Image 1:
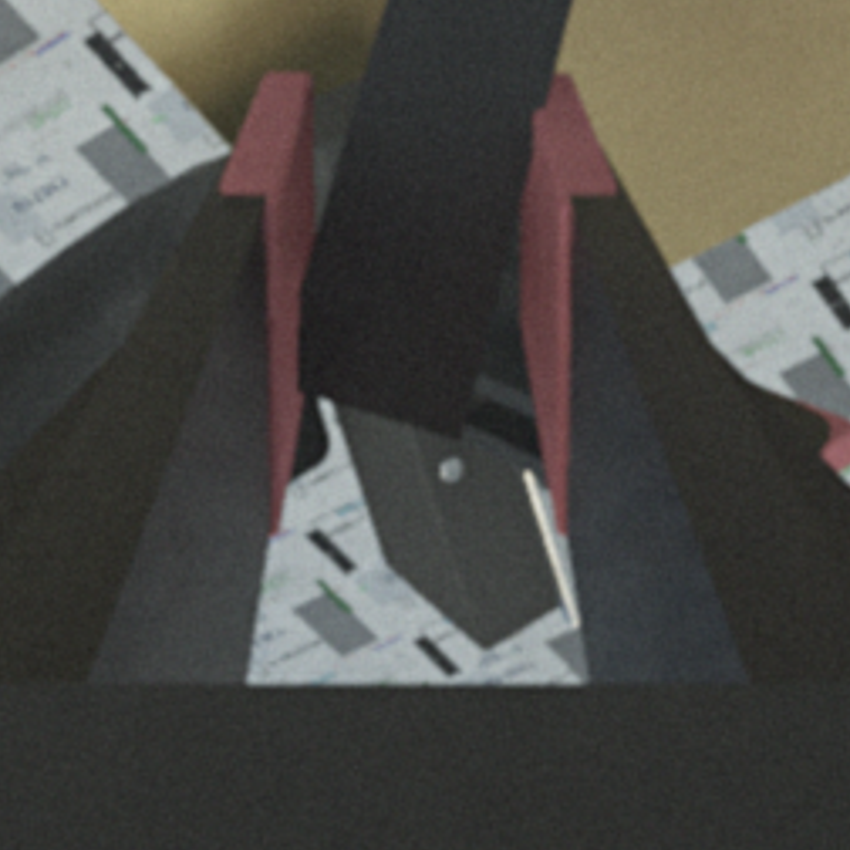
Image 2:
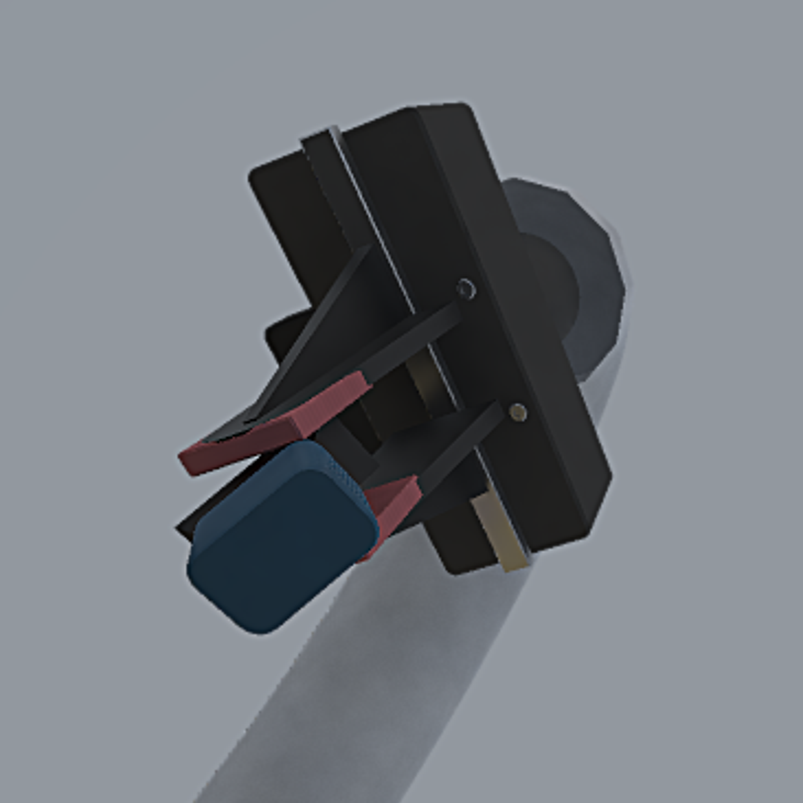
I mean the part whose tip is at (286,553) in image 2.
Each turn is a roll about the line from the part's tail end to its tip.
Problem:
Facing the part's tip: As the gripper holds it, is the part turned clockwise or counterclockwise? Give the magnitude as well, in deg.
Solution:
Counterclockwise, 16°

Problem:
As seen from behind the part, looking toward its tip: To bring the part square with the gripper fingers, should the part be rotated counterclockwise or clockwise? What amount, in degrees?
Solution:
Counterclockwise, 16°

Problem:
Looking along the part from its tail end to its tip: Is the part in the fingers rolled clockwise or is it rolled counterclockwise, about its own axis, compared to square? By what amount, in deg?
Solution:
Clockwise, 16°

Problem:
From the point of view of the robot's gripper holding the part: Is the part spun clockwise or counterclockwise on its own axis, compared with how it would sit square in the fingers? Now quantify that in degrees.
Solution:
Clockwise, 16°
